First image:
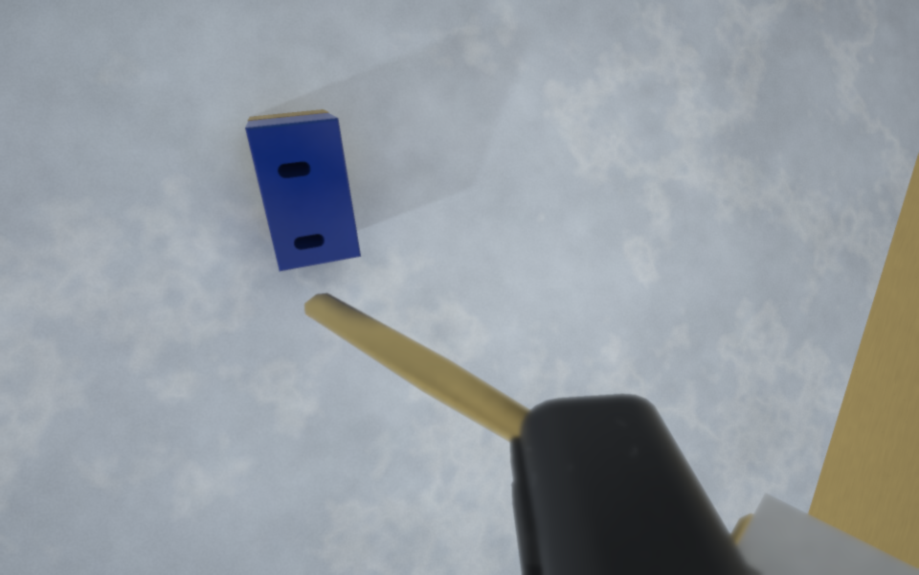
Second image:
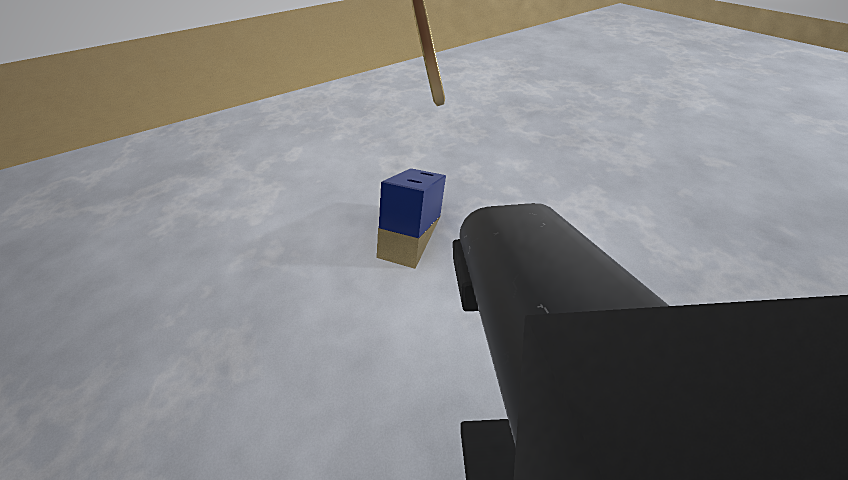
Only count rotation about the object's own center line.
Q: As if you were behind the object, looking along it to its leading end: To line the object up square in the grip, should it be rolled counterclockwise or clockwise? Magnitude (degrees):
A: Clockwise, 20 degrees

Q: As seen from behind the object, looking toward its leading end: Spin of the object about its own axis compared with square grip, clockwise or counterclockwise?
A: Counterclockwise
